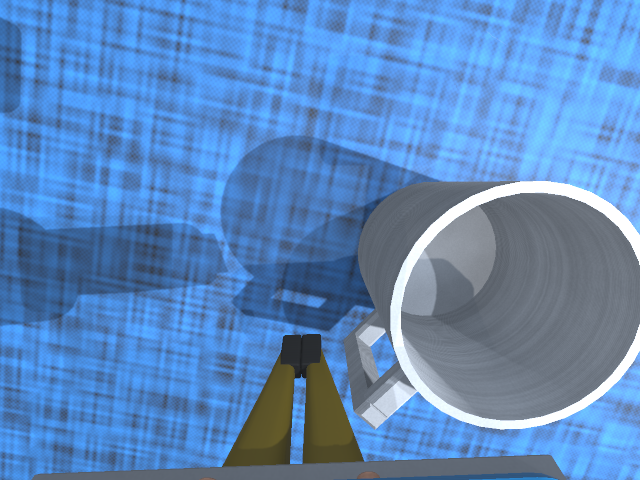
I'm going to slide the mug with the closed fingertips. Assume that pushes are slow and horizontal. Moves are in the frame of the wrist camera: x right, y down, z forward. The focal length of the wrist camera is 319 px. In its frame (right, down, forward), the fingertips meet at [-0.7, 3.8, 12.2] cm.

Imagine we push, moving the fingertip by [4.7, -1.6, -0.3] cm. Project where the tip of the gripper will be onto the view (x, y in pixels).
[428, 301]

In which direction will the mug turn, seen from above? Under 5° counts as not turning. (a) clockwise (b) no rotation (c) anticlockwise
a
